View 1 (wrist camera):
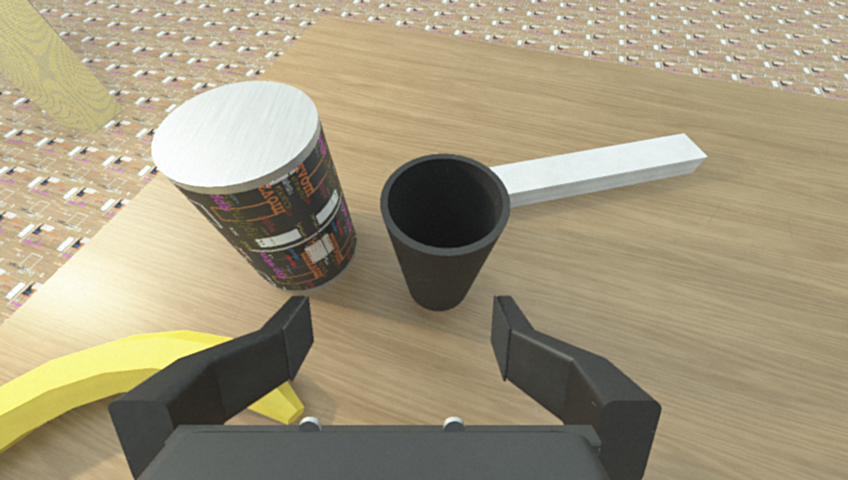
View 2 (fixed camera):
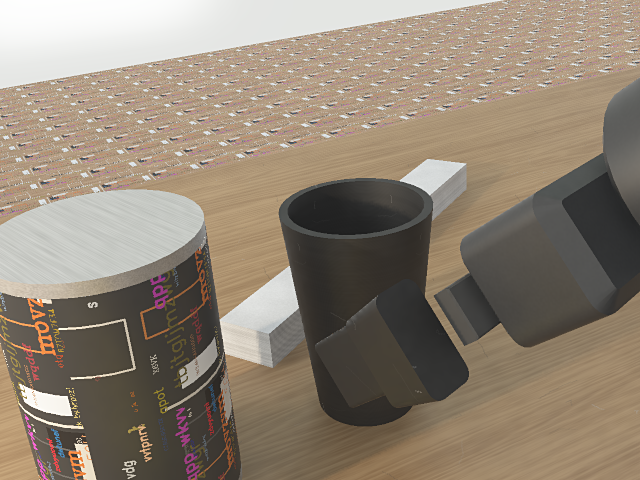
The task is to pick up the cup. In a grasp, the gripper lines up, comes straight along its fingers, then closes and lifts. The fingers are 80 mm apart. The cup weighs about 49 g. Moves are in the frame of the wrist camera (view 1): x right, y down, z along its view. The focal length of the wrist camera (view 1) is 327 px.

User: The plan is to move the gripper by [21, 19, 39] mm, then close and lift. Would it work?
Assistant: No.

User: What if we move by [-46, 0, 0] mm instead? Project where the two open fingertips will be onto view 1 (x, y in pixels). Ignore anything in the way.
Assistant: [209, 319] and [389, 318]

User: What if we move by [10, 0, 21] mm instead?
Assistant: [346, 308] and [503, 308]
